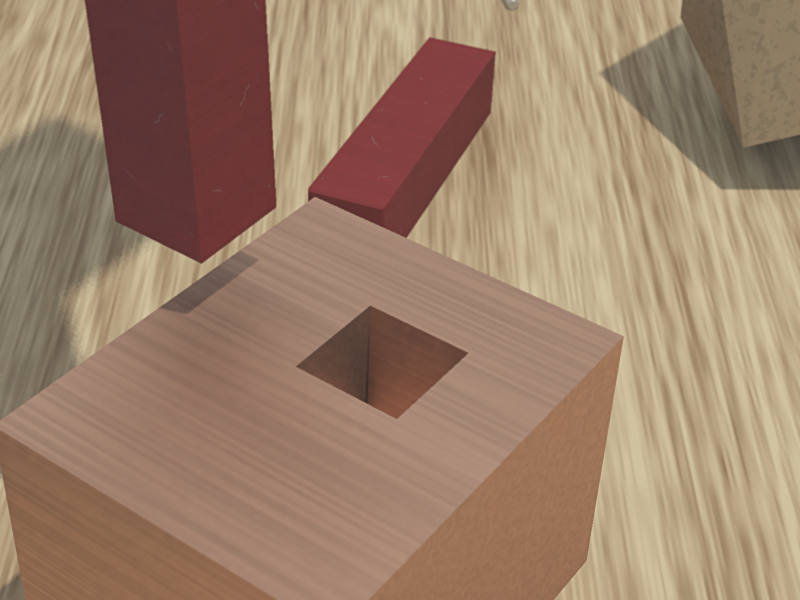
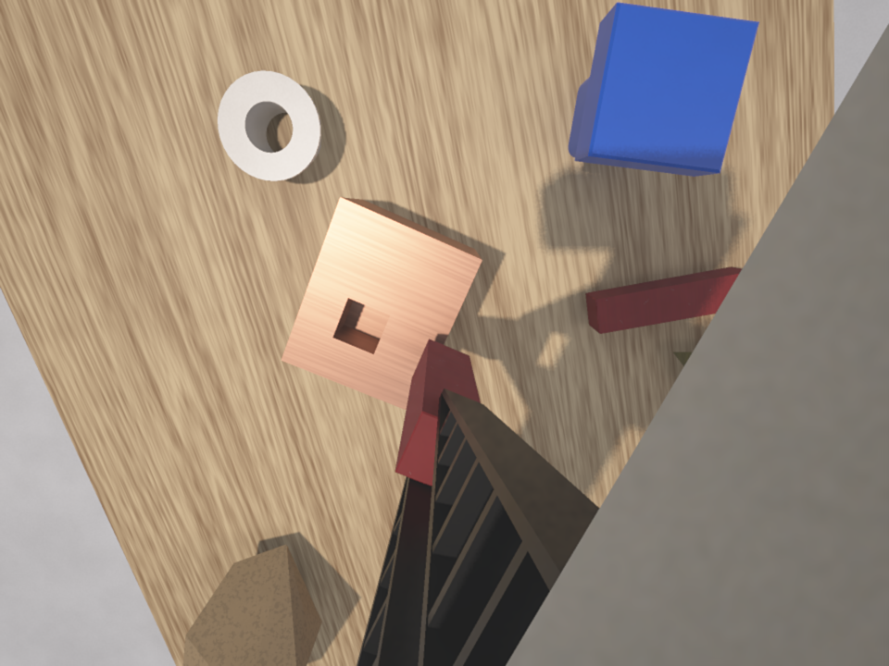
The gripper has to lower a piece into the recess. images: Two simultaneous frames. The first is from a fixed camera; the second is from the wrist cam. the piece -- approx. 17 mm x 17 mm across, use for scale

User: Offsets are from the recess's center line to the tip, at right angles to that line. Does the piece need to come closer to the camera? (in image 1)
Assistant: Yes.

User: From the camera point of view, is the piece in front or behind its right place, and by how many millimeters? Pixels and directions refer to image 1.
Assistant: Behind, 22 mm

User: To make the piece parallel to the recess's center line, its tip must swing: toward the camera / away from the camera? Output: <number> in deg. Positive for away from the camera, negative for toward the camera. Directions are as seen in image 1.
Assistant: -2

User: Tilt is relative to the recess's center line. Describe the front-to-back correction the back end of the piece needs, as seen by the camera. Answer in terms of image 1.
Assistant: Leaning away from the camera

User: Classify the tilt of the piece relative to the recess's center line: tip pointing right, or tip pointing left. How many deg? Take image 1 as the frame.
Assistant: Right, 1°
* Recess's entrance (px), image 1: [382, 359]
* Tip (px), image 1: [196, 216]
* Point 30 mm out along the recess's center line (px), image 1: [389, 186]
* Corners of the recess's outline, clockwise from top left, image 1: [295, 366], [370, 305], [469, 352], [396, 419]
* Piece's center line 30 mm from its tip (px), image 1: [180, 40]
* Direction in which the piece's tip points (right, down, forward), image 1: [-0.01, 0.76, 0.64]
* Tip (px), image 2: [440, 366]
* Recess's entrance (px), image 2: [361, 326]
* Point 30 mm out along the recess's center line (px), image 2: [345, 348]
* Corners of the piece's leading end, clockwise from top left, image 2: [428, 338], [469, 355], [451, 393], [411, 377]
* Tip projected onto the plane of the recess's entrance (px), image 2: [440, 358]
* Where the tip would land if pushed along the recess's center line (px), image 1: [200, 271]

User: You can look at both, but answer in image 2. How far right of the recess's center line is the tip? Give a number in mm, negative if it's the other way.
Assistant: 34

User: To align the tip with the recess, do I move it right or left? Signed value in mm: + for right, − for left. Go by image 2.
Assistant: -34

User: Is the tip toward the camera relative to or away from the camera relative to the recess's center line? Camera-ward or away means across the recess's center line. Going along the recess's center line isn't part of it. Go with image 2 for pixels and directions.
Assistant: Away

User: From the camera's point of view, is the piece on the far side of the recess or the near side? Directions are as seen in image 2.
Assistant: The far side
